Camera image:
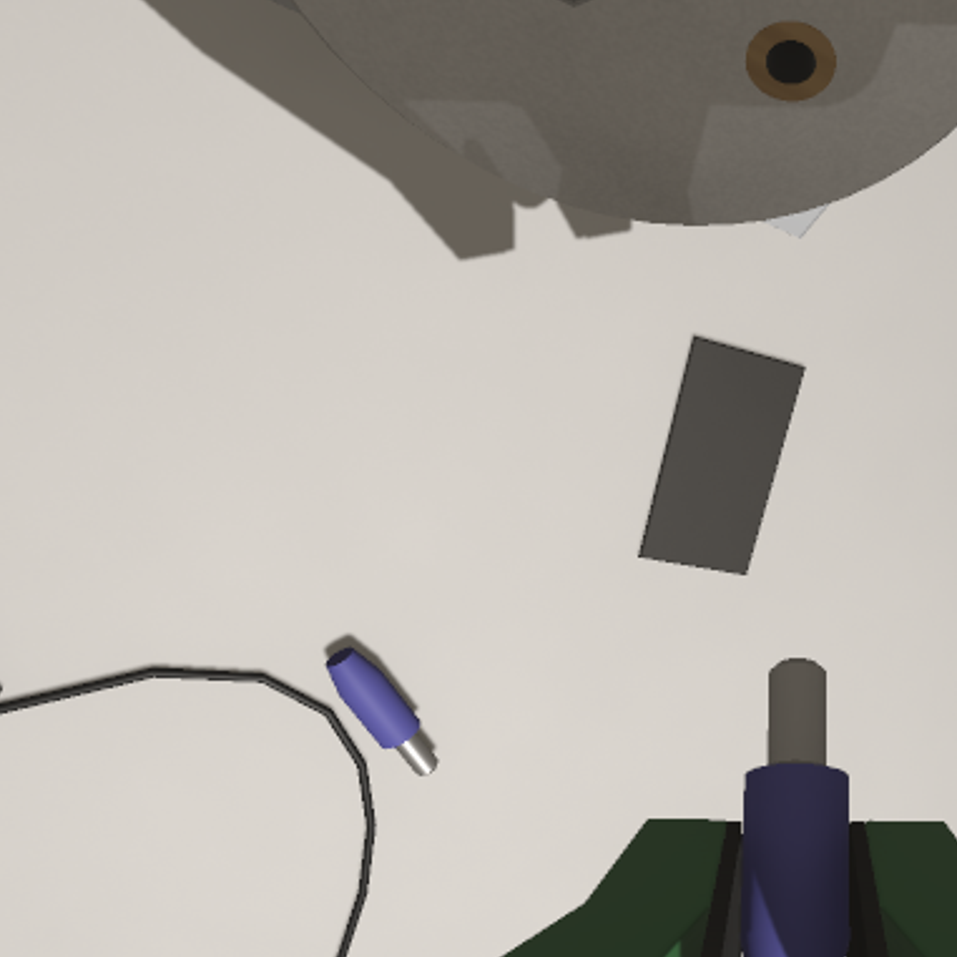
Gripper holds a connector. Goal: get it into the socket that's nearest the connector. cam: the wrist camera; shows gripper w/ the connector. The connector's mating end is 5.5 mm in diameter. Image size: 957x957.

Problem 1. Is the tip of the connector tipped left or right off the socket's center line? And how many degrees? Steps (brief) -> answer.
Tip at [798, 665]
20 mm back along its center line: [795, 874]
If it were straight, that would be at [796, 874]
The difference has a component of 0.3 px left
At about 11.17 px/mm, that's 0.3 / 11.17 = 0.0 mm
Its rear end leans asin(0.0 / 20) = 0° that way
Final answer: 0°

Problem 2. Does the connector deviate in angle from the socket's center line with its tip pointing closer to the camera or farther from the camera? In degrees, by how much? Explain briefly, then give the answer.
If it were straight, the connector would be seen about 70° from end-on
It's seen about 70° from end-on
Its rear end leans 70 - 70 = 0°
Final answer: 0°

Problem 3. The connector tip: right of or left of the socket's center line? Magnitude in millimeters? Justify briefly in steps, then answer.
Tip at [798, 665], socket at [790, 62]
Gap along the axis ≈ 77.7 mm
Pushed straight in, it lands at [803, 60]
Its miss has a component of 12.9 px right
Scale that way ≈ 8.28 px/mm
Offset = 12.9 / 8.28 = 1.6 mm
Final answer: 1.6 mm right

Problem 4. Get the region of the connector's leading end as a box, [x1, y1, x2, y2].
[778, 658, 817, 671]

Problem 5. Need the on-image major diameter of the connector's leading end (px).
40

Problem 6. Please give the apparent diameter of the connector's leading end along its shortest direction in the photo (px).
14

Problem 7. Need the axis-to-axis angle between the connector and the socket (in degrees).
0
